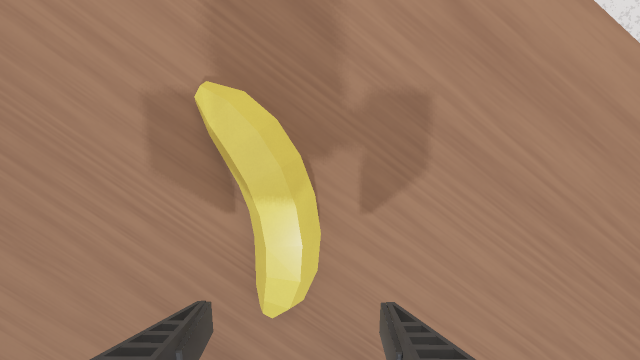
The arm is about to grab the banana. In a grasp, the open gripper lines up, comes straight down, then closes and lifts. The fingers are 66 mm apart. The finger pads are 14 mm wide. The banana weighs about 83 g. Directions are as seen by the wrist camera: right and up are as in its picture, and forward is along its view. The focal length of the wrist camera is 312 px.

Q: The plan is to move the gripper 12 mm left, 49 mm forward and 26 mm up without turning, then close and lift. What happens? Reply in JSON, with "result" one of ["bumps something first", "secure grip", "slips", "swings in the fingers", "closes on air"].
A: {"result": "secure grip"}
